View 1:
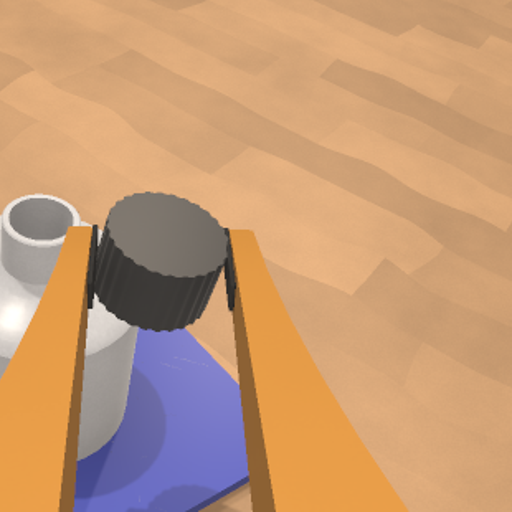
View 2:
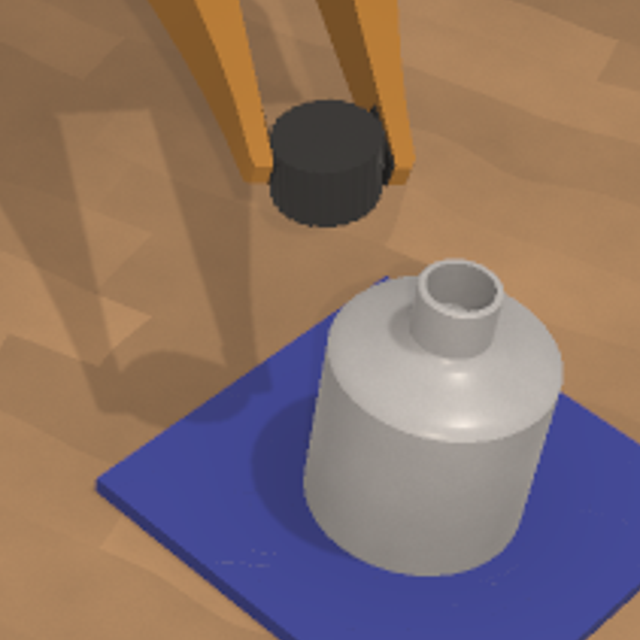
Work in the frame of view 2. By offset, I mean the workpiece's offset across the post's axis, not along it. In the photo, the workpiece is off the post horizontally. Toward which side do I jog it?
The right side

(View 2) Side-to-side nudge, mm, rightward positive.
34 mm

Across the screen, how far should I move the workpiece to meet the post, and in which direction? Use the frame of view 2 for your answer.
34 mm to the right

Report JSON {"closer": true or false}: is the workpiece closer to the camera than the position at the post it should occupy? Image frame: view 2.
{"closer": false}

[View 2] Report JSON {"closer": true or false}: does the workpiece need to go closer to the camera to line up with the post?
{"closer": true}

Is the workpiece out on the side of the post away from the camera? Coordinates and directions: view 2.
Yes

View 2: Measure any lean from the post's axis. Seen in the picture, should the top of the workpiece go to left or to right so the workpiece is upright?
right

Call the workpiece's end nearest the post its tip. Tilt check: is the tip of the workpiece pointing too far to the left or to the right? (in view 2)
right

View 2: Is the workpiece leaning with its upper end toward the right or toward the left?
Its upper end is leaning toward the left.

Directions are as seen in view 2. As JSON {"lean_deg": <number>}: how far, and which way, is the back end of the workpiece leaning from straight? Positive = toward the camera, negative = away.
{"lean_deg": 3}

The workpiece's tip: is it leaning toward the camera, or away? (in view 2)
away
